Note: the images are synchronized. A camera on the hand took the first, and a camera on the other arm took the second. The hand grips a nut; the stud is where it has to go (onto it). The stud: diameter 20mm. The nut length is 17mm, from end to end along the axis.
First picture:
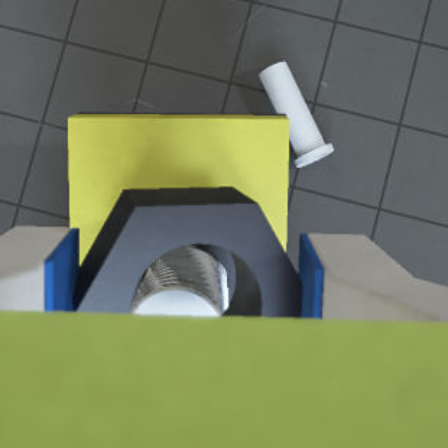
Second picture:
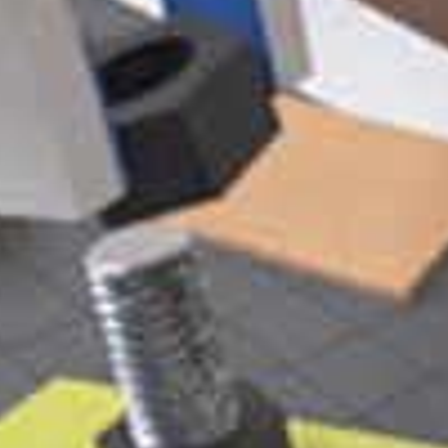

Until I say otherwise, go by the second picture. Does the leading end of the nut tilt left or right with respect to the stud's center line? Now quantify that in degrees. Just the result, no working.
9.7° right
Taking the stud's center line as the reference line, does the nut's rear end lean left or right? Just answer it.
left
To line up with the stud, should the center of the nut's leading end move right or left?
left
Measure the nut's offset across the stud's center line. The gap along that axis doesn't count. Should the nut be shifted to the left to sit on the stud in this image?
Yes
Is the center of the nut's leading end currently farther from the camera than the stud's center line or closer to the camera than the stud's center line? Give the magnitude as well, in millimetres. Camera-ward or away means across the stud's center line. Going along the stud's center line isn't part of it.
11.8 mm closer
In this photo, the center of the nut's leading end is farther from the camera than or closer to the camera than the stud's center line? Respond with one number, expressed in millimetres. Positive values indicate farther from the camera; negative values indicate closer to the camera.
-11.8
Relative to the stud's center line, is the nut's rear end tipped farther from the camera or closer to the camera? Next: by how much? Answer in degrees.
9.1° closer
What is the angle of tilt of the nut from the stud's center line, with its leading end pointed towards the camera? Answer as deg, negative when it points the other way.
-9.1
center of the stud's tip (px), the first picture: (175, 335)
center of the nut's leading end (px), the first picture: (178, 280)
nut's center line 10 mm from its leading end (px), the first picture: (188, 296)
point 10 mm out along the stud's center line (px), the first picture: (172, 353)
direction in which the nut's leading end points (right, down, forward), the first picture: [-0.18, -0.19, 0.97]
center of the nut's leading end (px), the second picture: (176, 162)
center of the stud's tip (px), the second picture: (137, 244)
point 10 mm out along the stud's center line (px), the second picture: (122, 190)
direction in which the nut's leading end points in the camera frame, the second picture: [0.37, 0.75, 0.55]
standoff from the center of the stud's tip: 16.0 mm
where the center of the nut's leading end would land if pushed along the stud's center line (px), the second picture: (199, 253)
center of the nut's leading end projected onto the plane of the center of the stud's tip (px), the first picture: (183, 258)
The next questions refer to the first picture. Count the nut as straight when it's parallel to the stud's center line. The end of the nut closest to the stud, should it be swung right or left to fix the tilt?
It should be swung right.
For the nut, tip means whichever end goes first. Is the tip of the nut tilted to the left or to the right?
The tip is tilted to the left.
